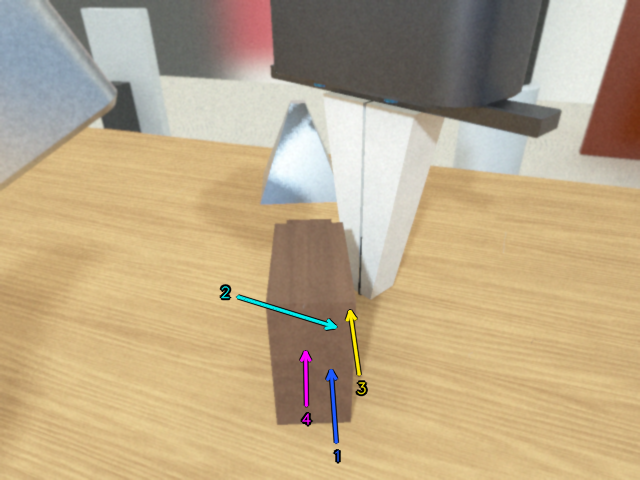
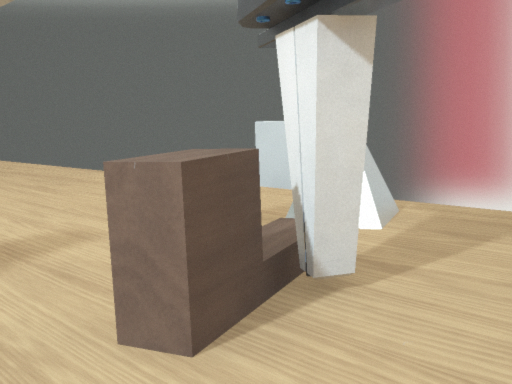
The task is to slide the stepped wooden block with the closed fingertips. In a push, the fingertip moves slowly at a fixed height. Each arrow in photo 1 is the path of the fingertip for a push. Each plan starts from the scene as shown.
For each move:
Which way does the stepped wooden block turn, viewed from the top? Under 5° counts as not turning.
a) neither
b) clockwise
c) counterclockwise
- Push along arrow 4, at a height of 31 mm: a
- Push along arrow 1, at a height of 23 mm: a
